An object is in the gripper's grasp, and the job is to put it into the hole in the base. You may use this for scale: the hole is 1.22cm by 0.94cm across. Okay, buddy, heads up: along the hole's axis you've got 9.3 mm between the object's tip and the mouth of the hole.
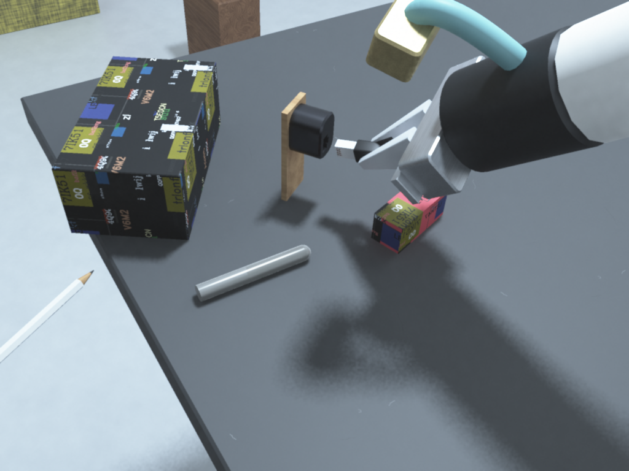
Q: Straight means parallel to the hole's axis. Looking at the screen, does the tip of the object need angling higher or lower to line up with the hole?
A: Higher

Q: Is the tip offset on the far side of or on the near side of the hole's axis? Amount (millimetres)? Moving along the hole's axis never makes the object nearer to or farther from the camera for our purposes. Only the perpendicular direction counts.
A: Unclear from this view: probably between 1.0 mm to the near side and 10.0 mm to the far side. A closer look or another angle would help.

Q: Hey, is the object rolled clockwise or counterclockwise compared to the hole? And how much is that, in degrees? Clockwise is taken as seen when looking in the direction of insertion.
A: Can't tell exactly from this view: somewhere between 1.0° counterclockwise and 30.0° counterclockwise. A closer look or another angle would help.

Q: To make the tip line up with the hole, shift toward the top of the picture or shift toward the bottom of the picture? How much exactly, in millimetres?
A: 0.6 mm up
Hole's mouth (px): [325, 143]
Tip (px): [337, 148]
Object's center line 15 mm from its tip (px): [357, 151]
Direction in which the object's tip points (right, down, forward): [-0.91, -0.18, 0.38]
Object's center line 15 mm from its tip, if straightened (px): [356, 154]
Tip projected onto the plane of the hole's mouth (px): [325, 144]
